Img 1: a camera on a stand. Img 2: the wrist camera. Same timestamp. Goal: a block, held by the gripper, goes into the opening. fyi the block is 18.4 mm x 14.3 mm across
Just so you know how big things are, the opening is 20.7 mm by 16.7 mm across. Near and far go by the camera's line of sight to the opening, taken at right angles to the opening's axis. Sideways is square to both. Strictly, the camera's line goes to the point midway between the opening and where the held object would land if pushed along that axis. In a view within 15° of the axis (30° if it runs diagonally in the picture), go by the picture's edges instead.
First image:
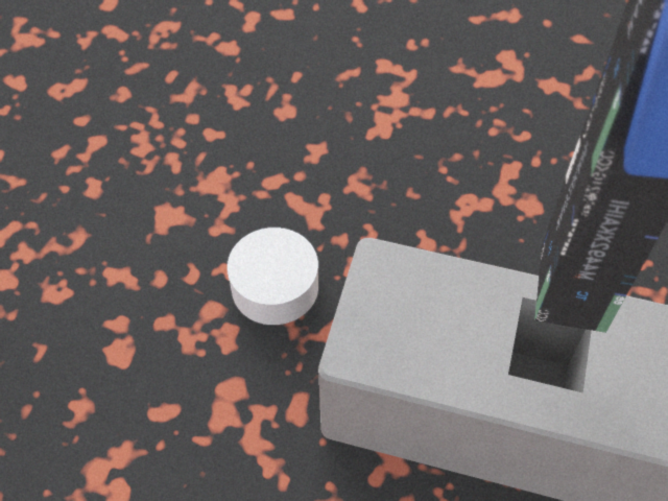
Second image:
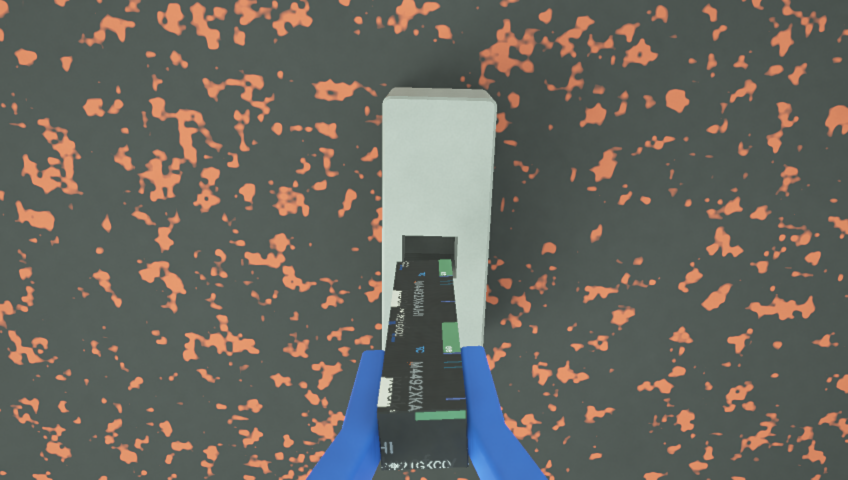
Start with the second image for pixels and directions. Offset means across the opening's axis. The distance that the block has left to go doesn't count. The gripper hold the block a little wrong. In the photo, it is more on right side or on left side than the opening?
Left side
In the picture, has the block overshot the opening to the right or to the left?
It has overshot to the left.
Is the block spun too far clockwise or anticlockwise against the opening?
anticlockwise
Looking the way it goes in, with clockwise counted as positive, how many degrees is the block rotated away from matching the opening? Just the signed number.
-4
